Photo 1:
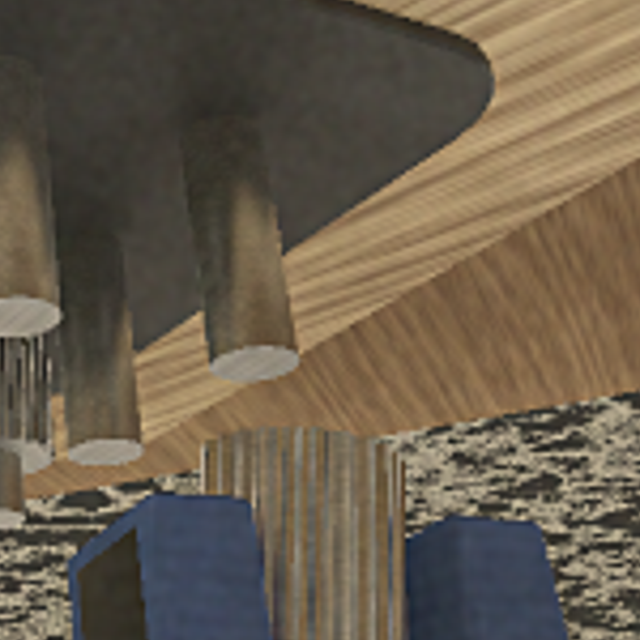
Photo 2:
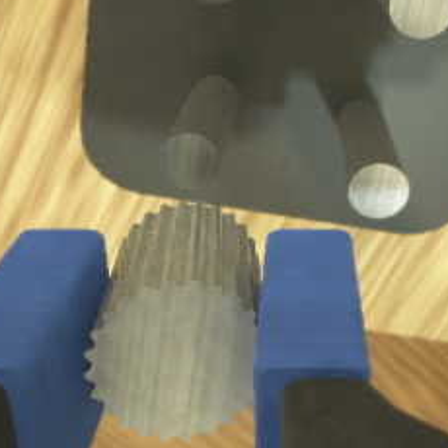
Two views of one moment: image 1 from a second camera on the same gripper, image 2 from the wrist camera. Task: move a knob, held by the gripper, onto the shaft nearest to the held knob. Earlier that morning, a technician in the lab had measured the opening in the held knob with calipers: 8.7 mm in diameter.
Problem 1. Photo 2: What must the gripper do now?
Tilt the knob's rear end 5 deg left and 8 deg away from the camera, pivoting on its leading end. Shift the knob 4.2 mm left and 6.8 mm toward the camera. Then guide it straight on.
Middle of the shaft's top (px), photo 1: [254, 364]
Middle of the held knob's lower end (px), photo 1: [299, 457]
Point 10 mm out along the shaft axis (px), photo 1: [269, 463]
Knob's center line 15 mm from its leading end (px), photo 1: [297, 630]
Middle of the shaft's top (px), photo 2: [189, 161]
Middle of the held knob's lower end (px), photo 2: [188, 264]
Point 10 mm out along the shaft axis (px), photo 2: [175, 197]
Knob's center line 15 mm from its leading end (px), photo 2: [181, 343]
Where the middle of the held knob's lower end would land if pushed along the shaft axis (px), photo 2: [204, 212]
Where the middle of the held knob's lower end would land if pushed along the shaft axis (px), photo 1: [279, 329]
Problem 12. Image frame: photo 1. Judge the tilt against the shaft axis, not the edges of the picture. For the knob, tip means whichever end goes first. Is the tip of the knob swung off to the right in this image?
Yes.
